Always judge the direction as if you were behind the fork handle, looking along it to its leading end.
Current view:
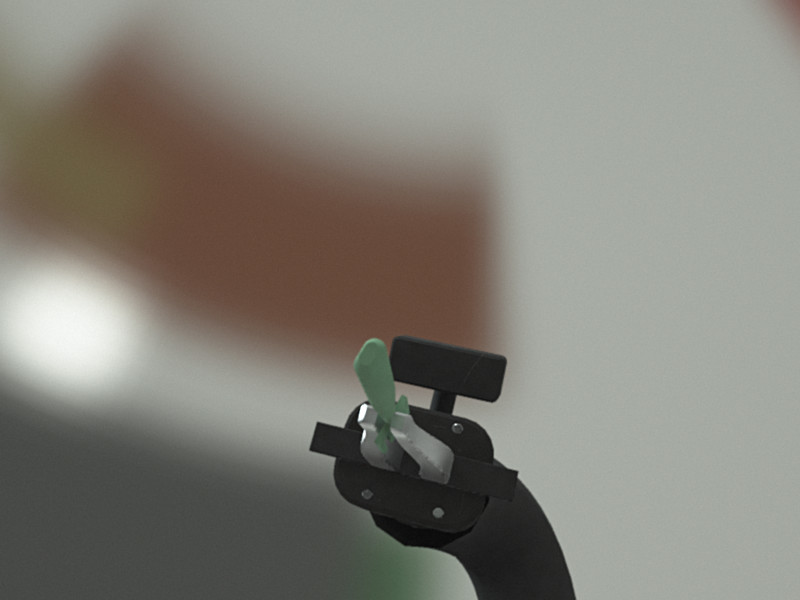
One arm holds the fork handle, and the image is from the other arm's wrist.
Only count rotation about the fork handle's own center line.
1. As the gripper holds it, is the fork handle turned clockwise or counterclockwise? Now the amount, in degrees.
counterclockwise, 17°

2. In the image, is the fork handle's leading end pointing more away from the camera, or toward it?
toward
